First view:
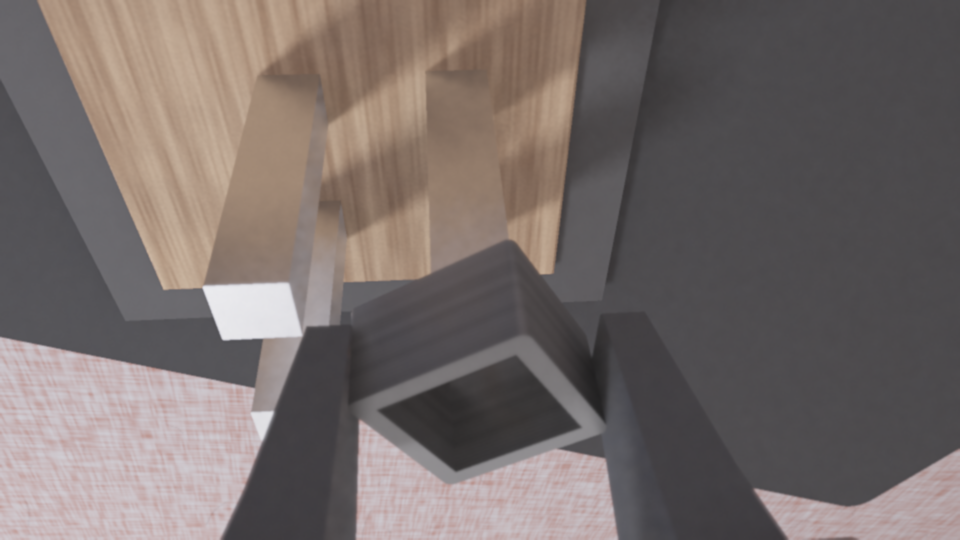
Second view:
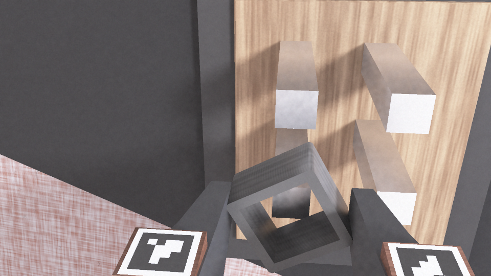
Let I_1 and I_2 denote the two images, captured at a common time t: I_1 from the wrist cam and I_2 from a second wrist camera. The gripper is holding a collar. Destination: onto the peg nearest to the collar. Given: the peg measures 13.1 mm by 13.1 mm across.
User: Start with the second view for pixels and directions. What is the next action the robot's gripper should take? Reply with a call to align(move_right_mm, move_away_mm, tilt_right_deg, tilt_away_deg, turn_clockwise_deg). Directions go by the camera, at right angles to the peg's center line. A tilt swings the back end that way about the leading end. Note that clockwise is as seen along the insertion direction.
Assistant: align(0.0, 4.8, 1, 0, 30)
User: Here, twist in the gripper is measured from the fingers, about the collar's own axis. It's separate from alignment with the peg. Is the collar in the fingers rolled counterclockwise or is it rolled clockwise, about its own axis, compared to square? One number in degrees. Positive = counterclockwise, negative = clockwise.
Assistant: 30
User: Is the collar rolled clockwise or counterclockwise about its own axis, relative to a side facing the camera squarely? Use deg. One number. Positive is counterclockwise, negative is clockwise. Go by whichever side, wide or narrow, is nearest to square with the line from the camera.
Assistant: 29
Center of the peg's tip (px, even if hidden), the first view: (472, 303)
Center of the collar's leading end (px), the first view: (473, 324)
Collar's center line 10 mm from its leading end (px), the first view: (478, 372)
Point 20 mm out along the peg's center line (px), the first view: (480, 406)
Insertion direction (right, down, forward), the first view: [-0.07, -0.72, 0.69]
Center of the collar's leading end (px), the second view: (291, 192)
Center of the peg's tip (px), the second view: (291, 203)
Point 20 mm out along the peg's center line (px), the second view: (290, 239)
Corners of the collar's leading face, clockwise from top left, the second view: (232, 174), (311, 140), (349, 209), (273, 238)
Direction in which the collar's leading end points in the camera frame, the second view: [0.11, -0.44, 0.89]
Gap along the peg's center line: 0 mm
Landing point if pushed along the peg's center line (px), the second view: (291, 191)
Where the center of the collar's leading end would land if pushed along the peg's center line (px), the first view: (473, 321)
